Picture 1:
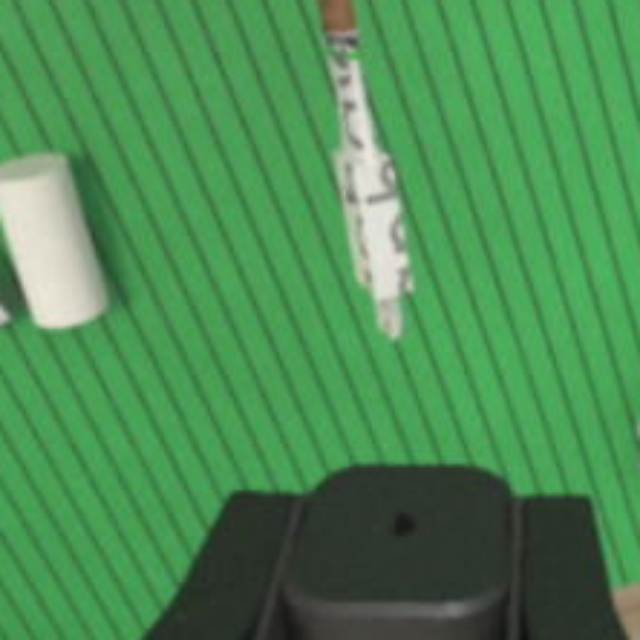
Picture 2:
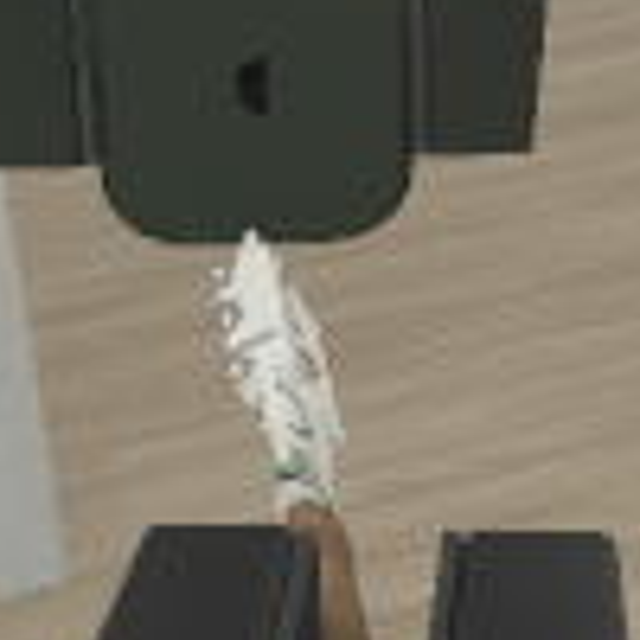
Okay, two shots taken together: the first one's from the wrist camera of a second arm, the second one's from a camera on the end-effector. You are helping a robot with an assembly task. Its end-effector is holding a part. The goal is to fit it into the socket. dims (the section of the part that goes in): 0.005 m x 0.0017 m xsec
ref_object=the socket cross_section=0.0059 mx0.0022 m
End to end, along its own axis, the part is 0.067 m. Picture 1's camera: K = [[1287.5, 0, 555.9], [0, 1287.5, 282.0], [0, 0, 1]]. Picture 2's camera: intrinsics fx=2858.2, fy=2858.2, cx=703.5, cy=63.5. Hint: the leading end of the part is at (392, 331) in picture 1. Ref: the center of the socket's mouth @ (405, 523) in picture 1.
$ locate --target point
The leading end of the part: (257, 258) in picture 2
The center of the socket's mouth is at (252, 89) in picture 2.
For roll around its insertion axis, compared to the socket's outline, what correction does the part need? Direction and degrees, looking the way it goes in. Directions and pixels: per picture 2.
Clockwise 24°
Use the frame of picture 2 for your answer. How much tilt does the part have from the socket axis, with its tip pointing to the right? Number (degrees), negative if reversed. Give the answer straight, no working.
-7
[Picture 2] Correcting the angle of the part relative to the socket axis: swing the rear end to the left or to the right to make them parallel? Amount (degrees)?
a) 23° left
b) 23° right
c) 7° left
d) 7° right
c
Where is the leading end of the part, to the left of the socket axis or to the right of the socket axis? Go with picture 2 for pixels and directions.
right
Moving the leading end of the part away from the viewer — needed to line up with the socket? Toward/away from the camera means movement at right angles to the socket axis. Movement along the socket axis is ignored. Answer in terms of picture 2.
no
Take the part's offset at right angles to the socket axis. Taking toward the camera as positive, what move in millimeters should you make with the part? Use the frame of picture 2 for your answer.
1.2 mm
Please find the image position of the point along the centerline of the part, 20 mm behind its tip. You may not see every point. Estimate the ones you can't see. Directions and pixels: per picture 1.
(362, 159)
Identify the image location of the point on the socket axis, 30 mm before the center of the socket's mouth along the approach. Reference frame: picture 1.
(398, 288)
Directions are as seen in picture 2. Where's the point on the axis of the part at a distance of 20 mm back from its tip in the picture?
(289, 409)
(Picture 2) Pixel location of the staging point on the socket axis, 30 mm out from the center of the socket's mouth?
(241, 284)
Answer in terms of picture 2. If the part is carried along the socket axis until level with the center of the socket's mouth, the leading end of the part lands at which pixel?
(265, 103)
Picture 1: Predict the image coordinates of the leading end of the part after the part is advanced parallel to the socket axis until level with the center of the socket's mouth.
(398, 517)
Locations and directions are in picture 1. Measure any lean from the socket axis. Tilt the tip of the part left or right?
Left
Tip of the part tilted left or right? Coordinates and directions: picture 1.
Right
